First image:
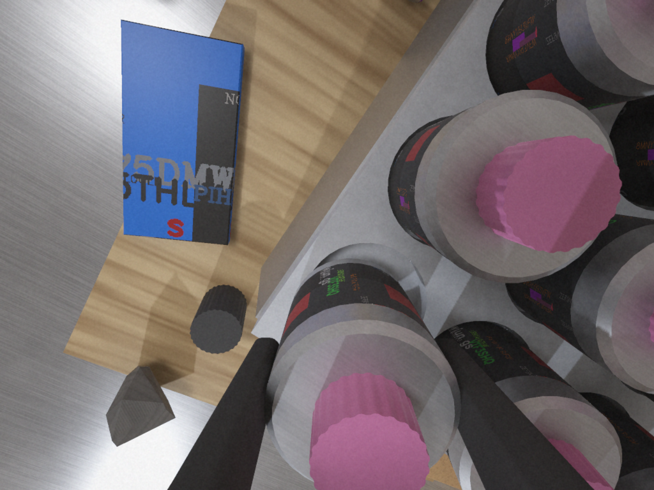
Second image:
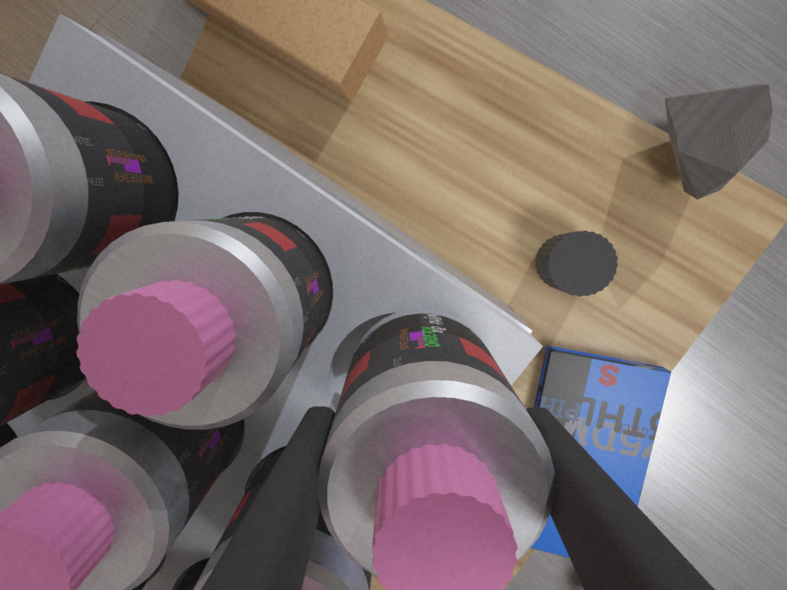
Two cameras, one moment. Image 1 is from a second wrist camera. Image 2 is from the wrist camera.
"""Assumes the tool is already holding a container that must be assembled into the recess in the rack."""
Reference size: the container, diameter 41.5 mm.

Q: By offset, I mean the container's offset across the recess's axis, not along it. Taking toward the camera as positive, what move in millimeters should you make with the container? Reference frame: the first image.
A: 2.2 mm
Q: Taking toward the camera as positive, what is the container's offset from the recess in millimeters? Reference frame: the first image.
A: -2.2 mm
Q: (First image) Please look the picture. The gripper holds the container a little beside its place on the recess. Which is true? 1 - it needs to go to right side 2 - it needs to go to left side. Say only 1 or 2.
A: 1
